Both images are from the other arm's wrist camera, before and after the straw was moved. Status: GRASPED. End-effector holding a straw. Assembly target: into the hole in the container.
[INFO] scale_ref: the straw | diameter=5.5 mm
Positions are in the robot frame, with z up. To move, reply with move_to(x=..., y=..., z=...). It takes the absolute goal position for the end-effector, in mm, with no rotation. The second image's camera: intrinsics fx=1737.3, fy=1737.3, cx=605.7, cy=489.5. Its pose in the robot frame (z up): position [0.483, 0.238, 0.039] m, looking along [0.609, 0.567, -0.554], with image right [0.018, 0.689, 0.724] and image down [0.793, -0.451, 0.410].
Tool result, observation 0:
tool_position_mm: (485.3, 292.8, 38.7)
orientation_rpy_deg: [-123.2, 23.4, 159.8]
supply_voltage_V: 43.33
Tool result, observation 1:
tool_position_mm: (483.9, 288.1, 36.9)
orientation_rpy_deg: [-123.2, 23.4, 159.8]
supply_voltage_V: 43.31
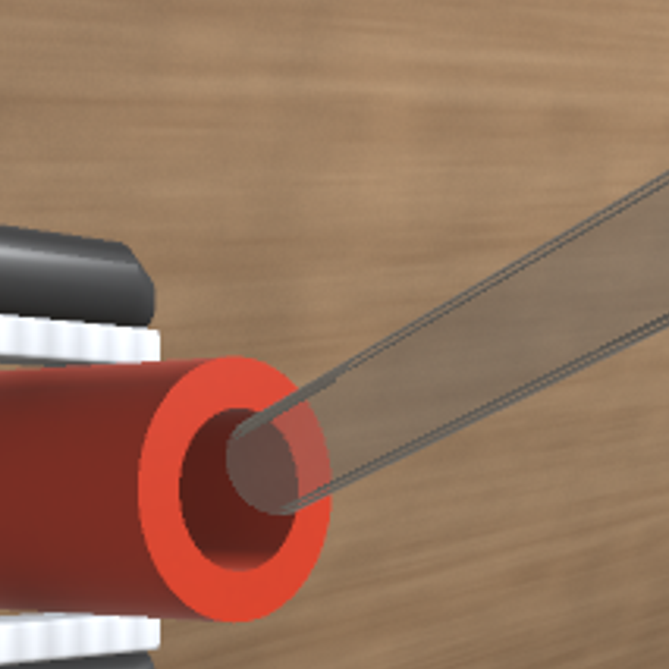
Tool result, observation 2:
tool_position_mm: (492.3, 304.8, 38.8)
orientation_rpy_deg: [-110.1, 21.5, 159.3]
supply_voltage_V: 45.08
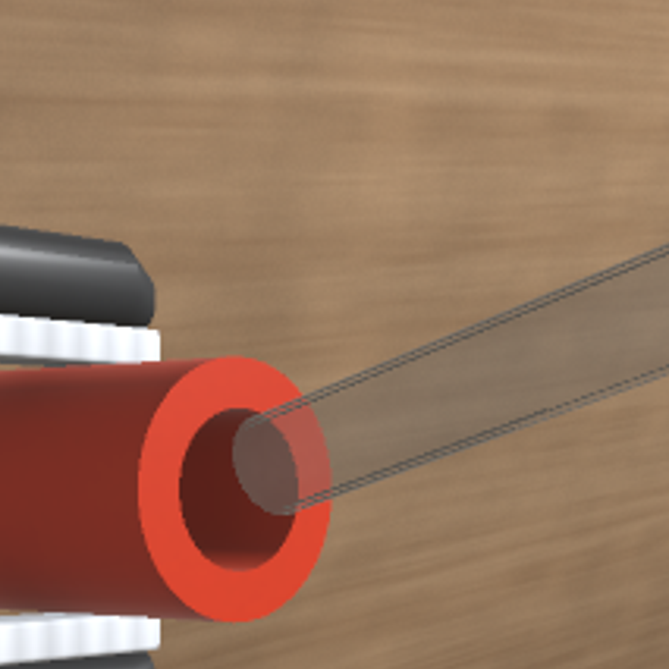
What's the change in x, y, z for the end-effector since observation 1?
(8.4, 16.7, 1.9)
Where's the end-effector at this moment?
(492.3, 304.8, 38.8)
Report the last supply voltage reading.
45.08 V
